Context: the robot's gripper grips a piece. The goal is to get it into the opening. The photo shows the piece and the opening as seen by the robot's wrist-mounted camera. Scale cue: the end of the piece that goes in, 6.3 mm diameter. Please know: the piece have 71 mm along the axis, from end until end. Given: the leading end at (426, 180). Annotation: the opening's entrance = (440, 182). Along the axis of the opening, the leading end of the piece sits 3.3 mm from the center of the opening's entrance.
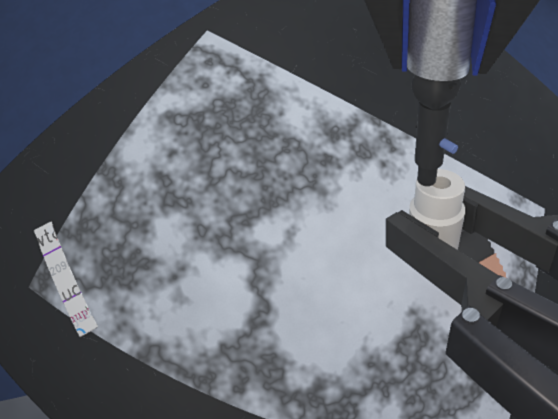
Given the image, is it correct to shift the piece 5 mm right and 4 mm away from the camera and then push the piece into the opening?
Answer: Not yet. Swing the piece's rear end 6° away from the camera, pivoting on its leading end. Then make that move, and push it straight in.
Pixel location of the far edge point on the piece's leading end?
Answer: (427, 173)
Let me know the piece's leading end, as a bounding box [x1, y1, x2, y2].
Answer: [417, 173, 436, 186]
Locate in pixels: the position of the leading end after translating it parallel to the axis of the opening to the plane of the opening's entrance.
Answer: (425, 188)
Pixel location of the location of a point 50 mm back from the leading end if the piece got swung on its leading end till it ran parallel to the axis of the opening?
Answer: (438, 28)
